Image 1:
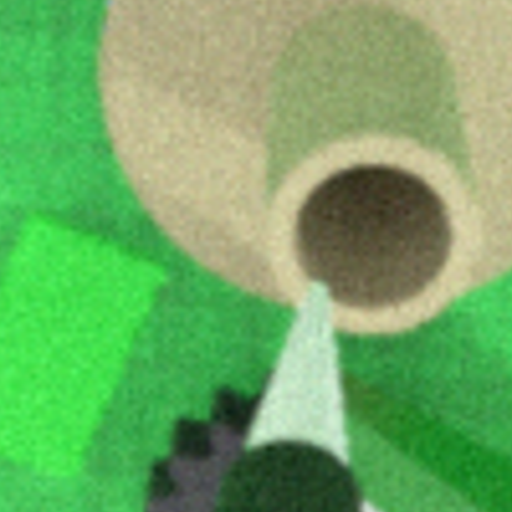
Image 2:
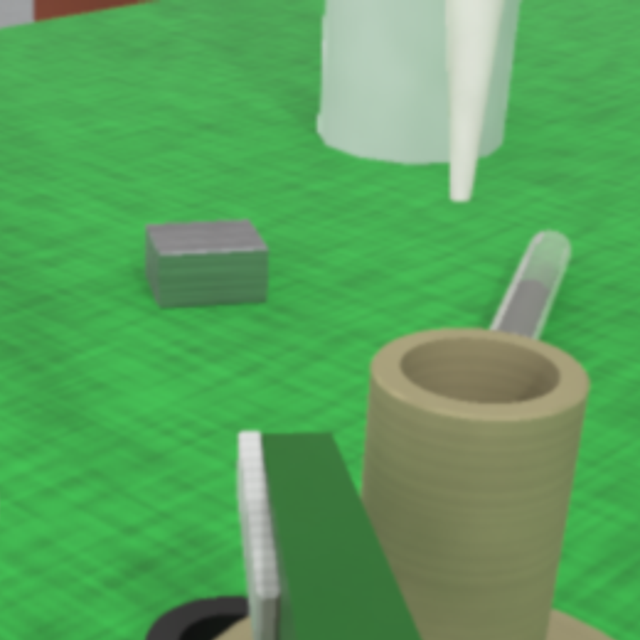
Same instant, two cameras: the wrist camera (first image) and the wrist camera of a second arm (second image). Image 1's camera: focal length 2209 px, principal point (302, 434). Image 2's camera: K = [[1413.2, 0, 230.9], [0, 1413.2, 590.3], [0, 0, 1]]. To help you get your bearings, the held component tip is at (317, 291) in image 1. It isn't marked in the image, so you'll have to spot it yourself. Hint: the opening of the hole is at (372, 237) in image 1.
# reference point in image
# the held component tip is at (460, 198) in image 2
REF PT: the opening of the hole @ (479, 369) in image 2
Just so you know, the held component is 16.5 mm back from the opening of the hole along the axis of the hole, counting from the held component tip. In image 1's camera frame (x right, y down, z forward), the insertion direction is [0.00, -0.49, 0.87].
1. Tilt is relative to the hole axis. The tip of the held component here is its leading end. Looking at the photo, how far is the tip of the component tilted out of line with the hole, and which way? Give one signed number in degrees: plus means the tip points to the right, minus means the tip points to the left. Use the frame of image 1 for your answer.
3°
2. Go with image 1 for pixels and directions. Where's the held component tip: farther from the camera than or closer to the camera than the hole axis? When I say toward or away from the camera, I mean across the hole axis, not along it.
Closer
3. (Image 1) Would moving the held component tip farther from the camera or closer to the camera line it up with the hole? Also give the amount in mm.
2 mm farther
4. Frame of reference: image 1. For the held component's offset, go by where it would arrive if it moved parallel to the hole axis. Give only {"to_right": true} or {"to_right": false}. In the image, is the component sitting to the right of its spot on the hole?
{"to_right": false}
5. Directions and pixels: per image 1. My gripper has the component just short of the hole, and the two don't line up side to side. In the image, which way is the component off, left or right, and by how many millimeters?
Left, 6 mm
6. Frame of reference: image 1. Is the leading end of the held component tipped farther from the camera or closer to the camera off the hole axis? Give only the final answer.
Farther
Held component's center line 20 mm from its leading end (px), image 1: (306, 382)
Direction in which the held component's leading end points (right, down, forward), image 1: [0.06, -0.47, 0.88]
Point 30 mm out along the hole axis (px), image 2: (516, 74)
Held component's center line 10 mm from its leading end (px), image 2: (467, 96)
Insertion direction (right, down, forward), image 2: [-0.02, 0.84, 0.55]
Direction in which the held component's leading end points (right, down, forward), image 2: [0.01, 0.87, 0.50]
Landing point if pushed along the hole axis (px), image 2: (444, 348)
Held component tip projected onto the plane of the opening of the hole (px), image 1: (316, 222)
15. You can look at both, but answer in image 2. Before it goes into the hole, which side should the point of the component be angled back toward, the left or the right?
It should be angled back toward the left.
